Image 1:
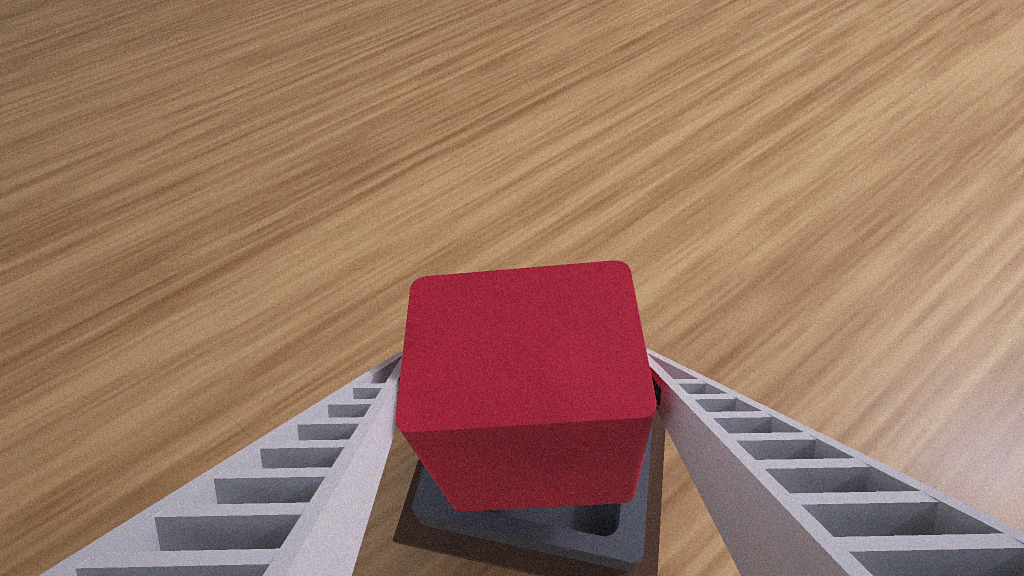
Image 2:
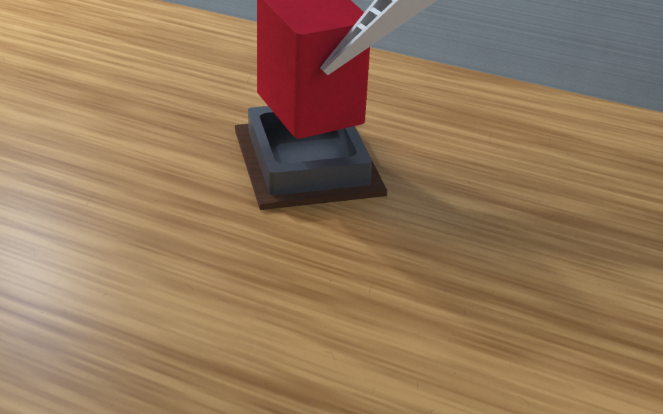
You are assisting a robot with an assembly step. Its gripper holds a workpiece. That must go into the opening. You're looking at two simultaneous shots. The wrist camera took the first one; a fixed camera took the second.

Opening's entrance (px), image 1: (538, 452)
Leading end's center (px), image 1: (538, 438)
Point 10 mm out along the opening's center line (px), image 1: (538, 441)
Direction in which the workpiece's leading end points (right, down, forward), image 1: [0.11, 0.60, 0.80]
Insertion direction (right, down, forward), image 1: [0.04, 0.60, 0.80]
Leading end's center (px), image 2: (310, 106)
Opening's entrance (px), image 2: (306, 133)
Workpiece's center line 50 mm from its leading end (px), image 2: (312, 26)
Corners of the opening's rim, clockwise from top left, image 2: (258, 113), (334, 106), (358, 155), (276, 164)
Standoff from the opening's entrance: 17.4 mm
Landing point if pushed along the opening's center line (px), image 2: (309, 133)
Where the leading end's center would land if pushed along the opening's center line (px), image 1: (538, 457)
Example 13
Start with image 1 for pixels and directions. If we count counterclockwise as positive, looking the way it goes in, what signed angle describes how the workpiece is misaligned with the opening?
14°
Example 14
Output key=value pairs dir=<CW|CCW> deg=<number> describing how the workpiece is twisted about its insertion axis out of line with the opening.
dir=CCW deg=14
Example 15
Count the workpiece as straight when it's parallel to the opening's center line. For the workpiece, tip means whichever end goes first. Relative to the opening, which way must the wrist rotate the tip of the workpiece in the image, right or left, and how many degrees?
Left, 4 degrees
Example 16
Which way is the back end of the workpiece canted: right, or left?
It's canted left.
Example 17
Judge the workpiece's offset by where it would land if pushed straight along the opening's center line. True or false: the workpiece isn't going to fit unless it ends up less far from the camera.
False
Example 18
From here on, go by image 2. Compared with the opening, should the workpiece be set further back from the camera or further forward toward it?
Further forward
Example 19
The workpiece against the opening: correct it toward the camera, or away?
toward the camera
